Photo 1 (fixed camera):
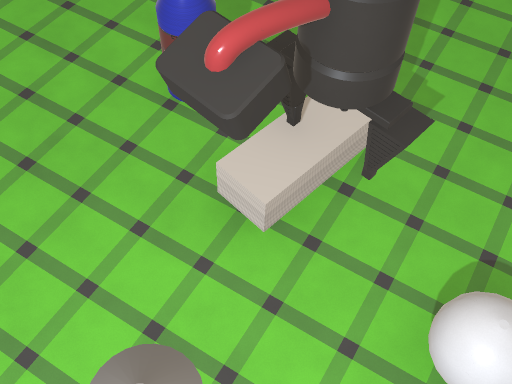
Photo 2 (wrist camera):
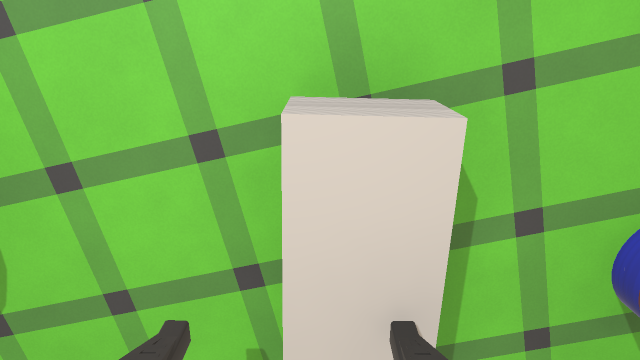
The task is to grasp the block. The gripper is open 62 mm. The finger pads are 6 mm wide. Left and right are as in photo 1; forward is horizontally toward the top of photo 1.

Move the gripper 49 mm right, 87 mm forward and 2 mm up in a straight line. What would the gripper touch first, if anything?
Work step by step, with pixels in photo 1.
Path of the gripper's tip: (329, 147) to (382, 63)
Height above the table: 38 mm to 40 mm
Nothing is in the way.
Answer: Nothing
